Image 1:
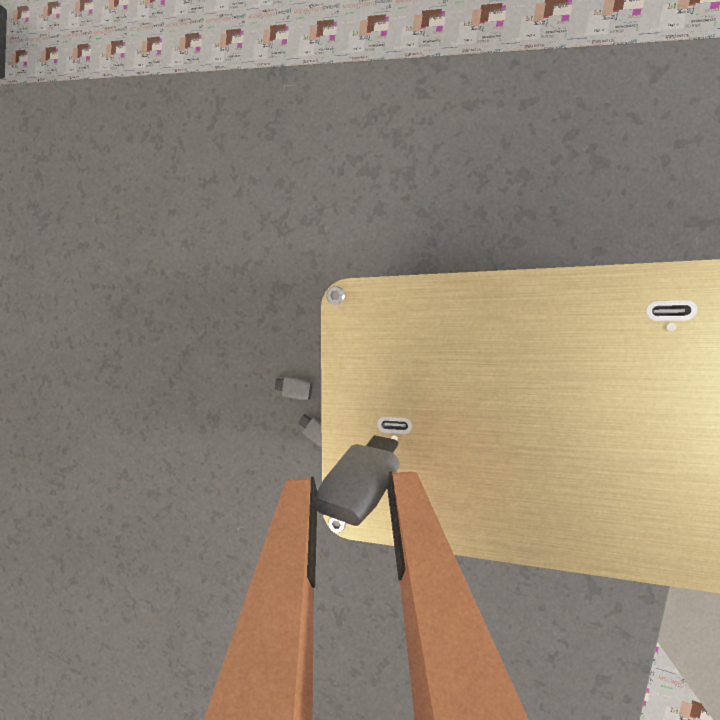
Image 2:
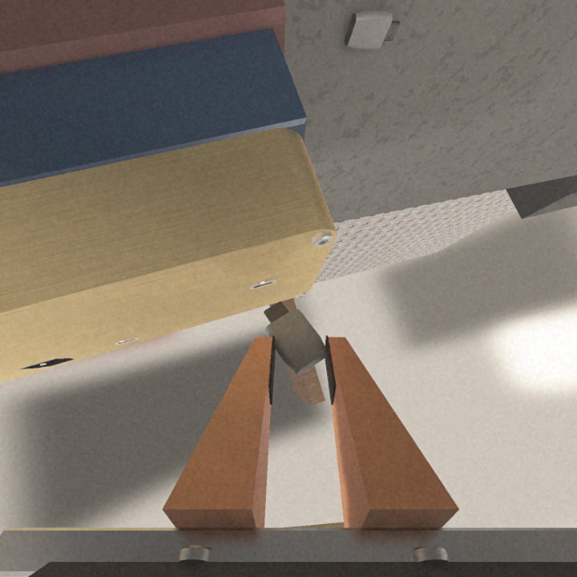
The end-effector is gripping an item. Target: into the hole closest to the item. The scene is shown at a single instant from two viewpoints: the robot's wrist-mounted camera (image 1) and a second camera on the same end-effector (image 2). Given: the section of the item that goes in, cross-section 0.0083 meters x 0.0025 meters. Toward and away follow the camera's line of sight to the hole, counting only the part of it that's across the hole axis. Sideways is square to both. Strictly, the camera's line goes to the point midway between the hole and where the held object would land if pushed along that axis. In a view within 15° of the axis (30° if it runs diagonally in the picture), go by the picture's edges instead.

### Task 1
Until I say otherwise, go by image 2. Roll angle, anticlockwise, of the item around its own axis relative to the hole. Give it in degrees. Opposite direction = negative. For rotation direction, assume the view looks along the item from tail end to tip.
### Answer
0
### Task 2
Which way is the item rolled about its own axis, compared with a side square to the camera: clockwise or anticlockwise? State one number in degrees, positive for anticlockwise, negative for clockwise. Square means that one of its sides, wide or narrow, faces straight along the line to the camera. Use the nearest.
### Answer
-8
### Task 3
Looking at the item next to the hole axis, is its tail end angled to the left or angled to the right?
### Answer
Right
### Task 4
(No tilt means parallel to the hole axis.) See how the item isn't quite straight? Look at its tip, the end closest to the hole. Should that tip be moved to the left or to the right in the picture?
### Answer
Right
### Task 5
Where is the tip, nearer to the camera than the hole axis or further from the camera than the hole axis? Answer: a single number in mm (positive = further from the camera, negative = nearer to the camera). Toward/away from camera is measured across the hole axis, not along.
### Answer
-1.9
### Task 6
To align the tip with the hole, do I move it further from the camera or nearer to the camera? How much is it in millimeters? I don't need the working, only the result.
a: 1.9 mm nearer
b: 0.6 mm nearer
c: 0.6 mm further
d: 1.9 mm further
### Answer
d
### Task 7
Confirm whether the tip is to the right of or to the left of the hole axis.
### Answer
Right
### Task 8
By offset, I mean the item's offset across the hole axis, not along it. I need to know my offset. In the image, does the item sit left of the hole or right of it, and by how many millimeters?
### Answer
Right of it, 1.1 mm
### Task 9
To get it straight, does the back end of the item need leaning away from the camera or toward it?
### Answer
Away from the camera
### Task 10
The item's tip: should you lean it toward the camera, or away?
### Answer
toward
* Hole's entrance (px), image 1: (394, 425)
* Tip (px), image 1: (385, 440)
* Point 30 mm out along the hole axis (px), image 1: (375, 456)
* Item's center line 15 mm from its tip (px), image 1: (360, 476)
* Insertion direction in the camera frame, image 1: [0.24, -0.05, 0.97]
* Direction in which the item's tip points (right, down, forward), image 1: [0.47, -0.42, 0.78]
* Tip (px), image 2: (272, 307)
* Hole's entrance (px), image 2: (263, 284)
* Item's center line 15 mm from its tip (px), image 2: (293, 336)
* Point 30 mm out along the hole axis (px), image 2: (284, 359)
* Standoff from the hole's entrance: 10.0 mm
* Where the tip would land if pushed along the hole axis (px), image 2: (265, 282)
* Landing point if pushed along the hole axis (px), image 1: (391, 431)
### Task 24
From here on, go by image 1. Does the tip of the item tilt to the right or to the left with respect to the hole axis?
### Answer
Right
